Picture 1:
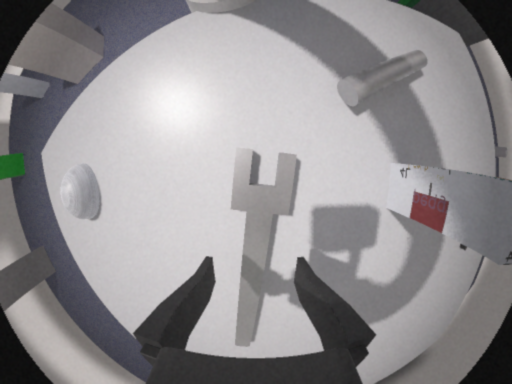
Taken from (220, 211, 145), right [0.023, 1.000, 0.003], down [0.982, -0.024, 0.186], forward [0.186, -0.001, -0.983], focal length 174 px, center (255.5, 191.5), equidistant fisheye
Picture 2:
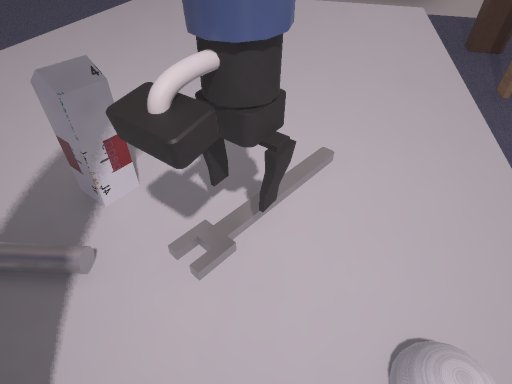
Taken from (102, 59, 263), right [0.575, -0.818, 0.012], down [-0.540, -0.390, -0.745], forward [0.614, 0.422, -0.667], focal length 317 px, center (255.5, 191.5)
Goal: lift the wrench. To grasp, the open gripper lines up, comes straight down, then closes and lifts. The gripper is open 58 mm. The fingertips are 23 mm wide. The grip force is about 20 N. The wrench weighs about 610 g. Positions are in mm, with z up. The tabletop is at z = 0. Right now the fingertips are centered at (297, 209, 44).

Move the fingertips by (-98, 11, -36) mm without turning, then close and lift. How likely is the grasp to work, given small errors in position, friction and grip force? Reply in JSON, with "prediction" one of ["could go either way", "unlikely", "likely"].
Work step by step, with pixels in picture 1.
Open fingertips: (228, 131) and (301, 132)
Their height above the table: 8 mm
Way in: clear.
Between the pads: nothing. They close 2 mm to the side of it.
Answer: {"prediction": "unlikely"}

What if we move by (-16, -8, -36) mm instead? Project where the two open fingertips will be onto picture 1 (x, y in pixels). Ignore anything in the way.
(211, 230) and (278, 231)

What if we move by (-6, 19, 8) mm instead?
(238, 270) and (324, 267)
